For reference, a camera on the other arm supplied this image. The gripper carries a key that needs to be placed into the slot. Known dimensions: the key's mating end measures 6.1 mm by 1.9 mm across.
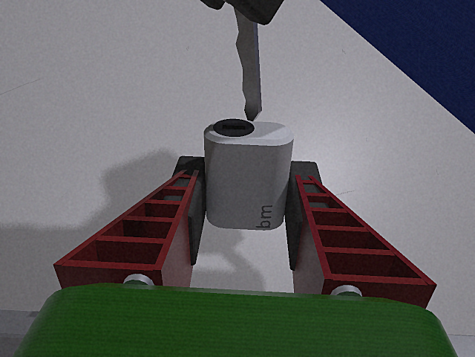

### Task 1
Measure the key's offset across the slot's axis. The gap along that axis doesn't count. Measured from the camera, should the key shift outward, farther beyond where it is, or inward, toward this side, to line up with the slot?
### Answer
Inward
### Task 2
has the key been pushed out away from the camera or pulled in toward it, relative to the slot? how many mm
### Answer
pushed out away from the camera, 2.0 mm
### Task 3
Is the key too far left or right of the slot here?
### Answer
right
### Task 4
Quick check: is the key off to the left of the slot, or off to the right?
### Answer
It's off to the right.
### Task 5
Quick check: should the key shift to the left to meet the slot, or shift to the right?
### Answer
It should shift to the left.
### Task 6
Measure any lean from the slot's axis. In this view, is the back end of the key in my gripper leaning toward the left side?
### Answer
Yes
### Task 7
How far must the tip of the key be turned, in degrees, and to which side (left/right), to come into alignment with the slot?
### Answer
6 degrees, left
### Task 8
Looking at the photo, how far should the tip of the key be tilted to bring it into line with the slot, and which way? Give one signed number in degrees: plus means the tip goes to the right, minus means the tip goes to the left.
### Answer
-6°
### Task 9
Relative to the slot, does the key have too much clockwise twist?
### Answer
Yes.
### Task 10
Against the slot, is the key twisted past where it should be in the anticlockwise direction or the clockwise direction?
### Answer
clockwise
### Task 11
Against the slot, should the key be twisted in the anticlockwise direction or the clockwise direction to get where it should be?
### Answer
anticlockwise
